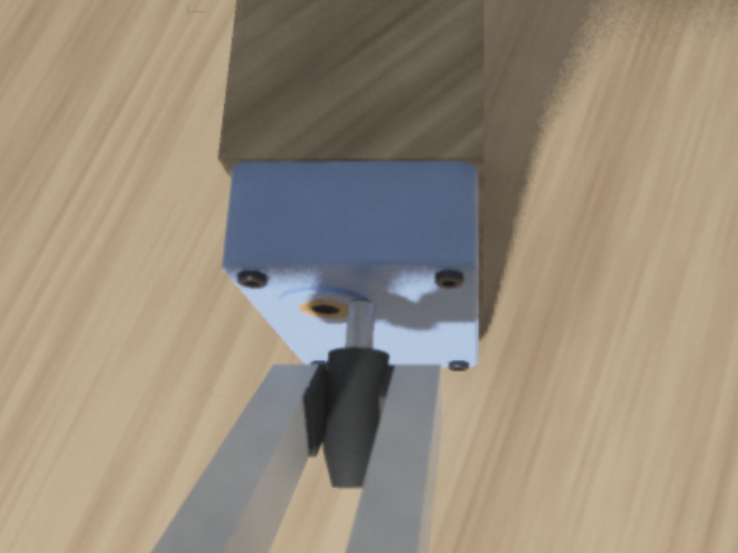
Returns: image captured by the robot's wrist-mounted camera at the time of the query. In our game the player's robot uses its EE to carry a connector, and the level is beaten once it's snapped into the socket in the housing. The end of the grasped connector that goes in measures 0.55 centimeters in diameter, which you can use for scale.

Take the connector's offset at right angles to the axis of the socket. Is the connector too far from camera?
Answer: No
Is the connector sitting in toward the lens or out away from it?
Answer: in
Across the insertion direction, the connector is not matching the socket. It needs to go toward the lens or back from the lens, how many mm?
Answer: Back from the lens, 10.1 mm.
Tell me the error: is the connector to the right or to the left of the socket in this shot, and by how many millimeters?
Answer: To the right, 7.1 millimeters
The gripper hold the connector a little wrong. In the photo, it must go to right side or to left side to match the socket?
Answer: Left side
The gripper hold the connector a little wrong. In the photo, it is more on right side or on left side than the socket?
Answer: Right side
